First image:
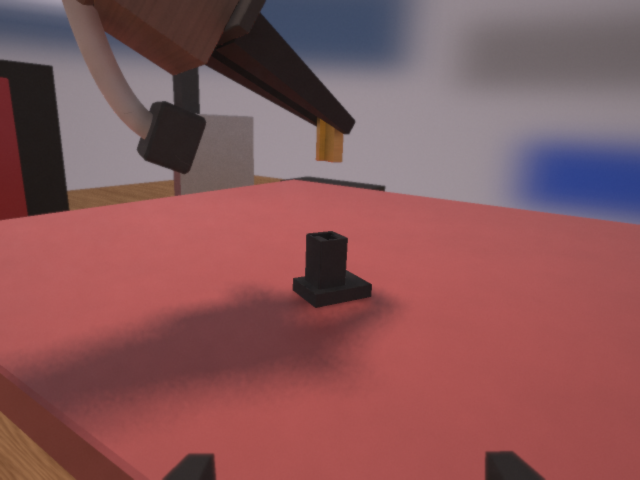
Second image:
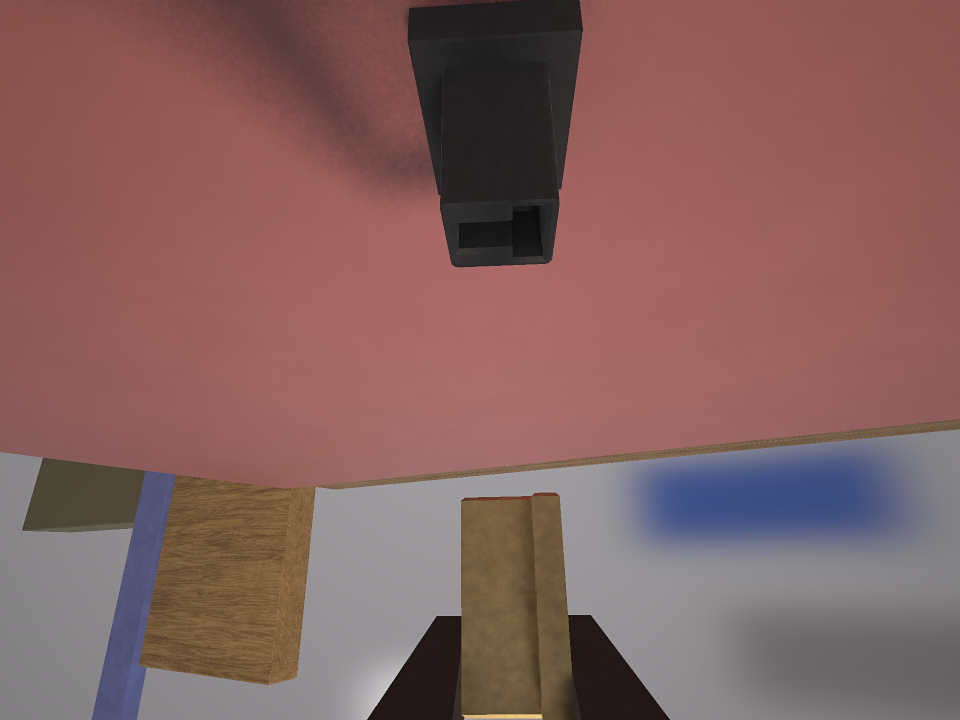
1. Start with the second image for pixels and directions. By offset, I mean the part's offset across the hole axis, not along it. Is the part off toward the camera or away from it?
away
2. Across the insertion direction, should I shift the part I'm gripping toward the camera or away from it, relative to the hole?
I should shift it toward the camera.
